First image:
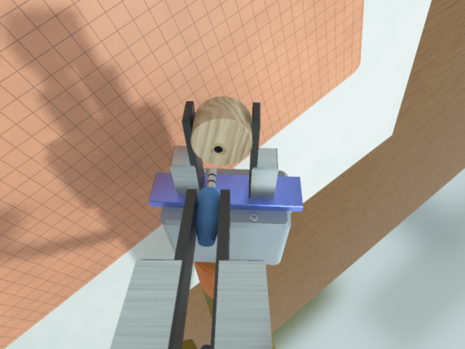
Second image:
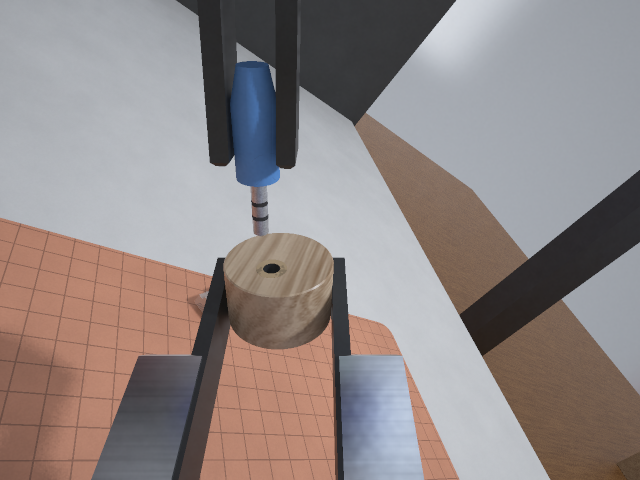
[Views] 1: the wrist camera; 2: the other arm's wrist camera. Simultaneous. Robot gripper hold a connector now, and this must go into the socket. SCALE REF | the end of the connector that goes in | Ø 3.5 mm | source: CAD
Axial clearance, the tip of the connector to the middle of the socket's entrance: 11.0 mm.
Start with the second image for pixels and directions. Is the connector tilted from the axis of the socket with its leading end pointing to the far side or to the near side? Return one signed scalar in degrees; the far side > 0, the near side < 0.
1
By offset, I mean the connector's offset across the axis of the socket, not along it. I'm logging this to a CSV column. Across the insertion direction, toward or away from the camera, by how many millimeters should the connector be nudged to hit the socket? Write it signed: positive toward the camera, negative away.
-1
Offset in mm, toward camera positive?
1 mm
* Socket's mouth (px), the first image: (218, 149)
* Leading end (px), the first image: (212, 169)
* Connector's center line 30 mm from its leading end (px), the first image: (207, 227)
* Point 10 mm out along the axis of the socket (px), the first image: (217, 164)
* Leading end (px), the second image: (261, 233)
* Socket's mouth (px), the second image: (271, 268)
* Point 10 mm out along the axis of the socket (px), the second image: (270, 233)
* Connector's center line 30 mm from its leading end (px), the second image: (254, 99)
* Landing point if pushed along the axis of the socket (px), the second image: (263, 272)
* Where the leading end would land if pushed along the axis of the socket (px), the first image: (214, 152)
